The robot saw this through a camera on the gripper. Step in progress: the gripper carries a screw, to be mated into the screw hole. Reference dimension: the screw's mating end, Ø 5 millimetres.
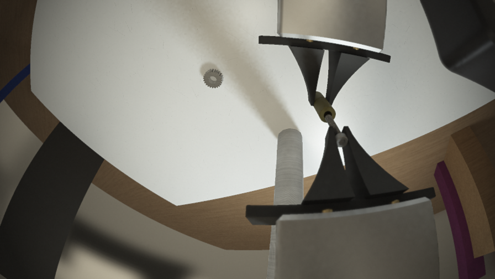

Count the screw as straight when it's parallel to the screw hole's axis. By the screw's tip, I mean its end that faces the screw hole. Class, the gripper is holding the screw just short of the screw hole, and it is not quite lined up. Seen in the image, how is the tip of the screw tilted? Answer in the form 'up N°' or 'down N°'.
up 2°
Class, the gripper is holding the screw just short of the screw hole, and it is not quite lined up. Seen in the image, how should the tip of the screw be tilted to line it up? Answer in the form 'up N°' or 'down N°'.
down 2°
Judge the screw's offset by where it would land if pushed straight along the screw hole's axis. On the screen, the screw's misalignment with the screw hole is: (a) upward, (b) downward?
(b) downward
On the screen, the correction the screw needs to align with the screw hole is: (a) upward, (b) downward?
(a) upward
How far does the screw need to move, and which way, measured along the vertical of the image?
1.2 mm toward the top
